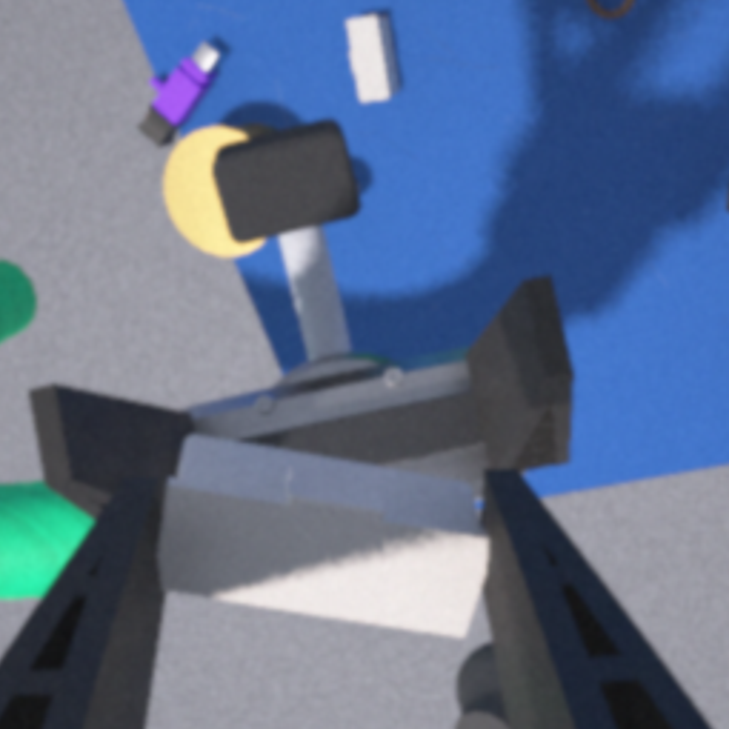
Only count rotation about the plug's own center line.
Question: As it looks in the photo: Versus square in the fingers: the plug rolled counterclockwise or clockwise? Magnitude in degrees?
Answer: 12.6° clockwise
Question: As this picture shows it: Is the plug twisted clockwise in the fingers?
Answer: yes
